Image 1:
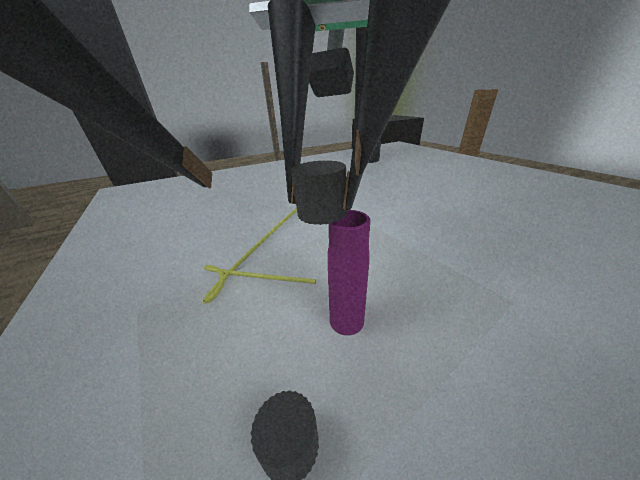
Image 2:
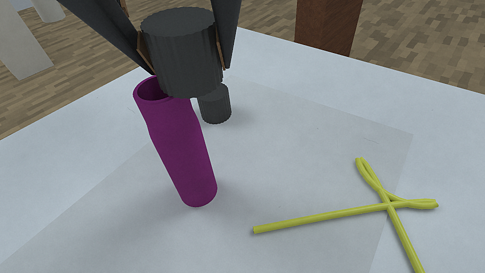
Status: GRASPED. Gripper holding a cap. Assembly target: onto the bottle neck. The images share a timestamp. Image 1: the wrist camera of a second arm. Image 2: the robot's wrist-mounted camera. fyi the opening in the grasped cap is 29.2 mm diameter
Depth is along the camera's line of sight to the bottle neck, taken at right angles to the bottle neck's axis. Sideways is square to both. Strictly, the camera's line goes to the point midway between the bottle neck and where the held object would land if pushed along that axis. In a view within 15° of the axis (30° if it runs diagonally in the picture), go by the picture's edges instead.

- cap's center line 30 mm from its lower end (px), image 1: [318, 168]
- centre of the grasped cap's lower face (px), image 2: [191, 79]
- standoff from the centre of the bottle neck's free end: 2.4 mm
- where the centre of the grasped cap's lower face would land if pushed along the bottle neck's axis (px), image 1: [322, 216]
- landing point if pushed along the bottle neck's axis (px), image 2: [192, 83]
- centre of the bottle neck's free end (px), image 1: [349, 218]
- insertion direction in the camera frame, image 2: [0.08, 0.69, 0.72]
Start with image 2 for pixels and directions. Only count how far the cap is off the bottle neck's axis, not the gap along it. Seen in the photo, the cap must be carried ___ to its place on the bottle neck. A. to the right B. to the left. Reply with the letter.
B
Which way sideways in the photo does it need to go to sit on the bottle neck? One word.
left
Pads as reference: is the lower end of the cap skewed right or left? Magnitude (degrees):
left, 2 deg
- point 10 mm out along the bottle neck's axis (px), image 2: [152, 71]
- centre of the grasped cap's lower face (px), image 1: [322, 212]
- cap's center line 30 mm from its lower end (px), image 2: [179, 21]
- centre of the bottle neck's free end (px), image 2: [158, 87]
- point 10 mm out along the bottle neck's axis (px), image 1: [349, 204]
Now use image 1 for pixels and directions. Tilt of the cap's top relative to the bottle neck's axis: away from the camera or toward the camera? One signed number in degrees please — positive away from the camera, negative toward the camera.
1
